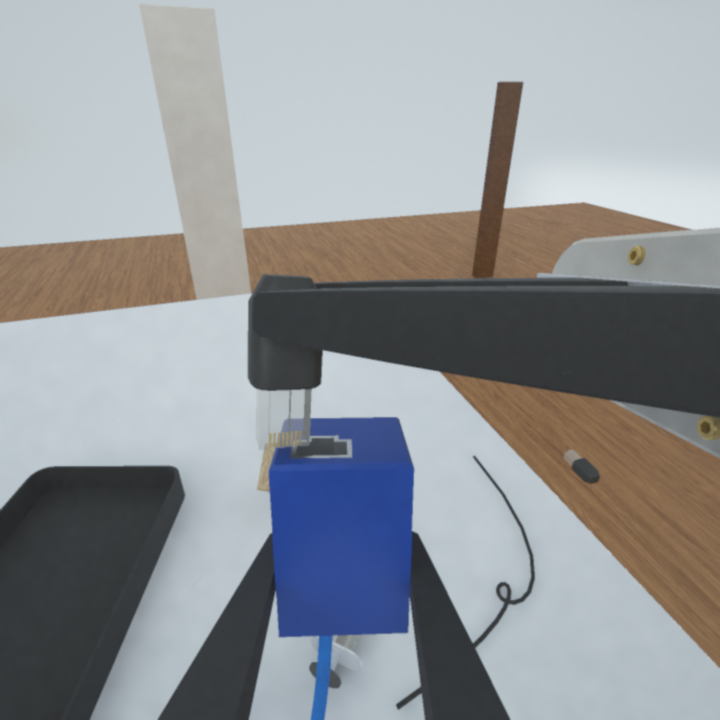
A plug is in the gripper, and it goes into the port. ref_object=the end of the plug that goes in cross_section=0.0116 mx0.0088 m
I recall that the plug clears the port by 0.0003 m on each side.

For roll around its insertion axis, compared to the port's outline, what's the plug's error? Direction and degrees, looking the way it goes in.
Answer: Counterclockwise 18°
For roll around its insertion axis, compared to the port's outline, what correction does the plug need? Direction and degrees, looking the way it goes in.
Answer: Clockwise 18°
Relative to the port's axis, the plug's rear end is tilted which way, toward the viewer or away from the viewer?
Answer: away
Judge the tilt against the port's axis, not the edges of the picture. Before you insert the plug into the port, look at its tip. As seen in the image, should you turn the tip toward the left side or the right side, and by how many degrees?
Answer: The right side, 4 degrees
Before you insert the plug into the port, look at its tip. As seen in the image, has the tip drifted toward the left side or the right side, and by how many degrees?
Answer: The left side, 4 degrees
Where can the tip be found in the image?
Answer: x=282, y=442
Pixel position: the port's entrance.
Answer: x=321, y=448
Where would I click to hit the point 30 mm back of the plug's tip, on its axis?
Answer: x=285, y=317
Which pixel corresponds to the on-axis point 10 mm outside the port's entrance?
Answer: x=320, y=410
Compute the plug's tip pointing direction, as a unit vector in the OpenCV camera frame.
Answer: [-0.06, 0.97, 0.22]
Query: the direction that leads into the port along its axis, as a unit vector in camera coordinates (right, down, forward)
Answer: [0.00, 0.96, 0.27]
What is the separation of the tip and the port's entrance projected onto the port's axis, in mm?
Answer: 2.0 mm
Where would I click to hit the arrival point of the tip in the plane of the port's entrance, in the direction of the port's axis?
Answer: x=282, y=450
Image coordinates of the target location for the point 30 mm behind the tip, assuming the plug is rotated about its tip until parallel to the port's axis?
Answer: x=275, y=318
